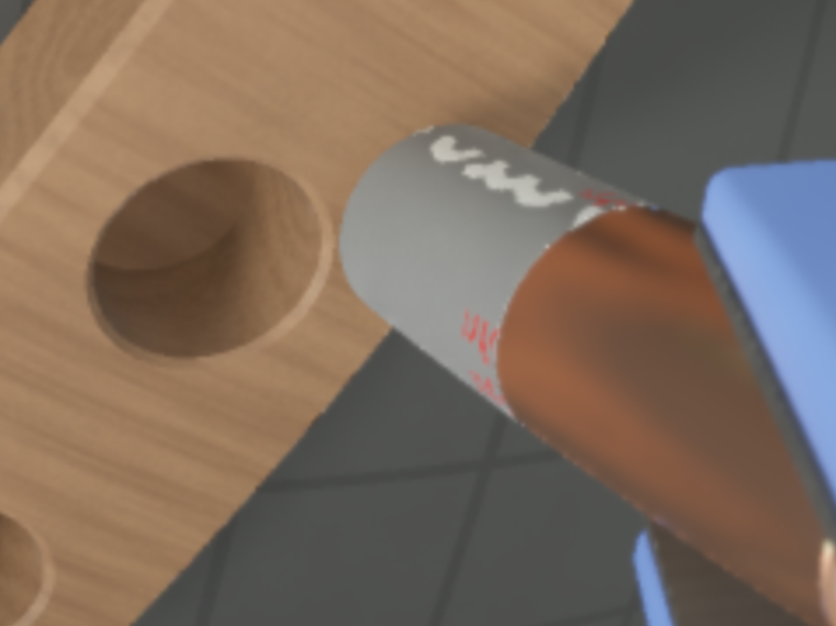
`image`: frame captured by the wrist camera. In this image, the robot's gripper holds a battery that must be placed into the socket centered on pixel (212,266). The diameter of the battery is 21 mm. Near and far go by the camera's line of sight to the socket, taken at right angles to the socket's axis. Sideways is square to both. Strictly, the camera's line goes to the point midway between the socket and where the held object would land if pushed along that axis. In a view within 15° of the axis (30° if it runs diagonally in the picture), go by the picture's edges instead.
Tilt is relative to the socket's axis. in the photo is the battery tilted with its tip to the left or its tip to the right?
left
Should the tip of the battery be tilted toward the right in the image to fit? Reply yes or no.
yes
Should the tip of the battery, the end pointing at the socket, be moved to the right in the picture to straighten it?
Yes
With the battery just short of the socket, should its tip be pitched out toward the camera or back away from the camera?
Out toward the camera
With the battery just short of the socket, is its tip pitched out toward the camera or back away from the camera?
Back away from the camera
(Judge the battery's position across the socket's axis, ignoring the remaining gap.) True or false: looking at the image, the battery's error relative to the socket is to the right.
True
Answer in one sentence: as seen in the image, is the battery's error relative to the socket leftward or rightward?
Its error is rightward.
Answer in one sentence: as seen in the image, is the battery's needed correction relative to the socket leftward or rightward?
Its needed correction is leftward.
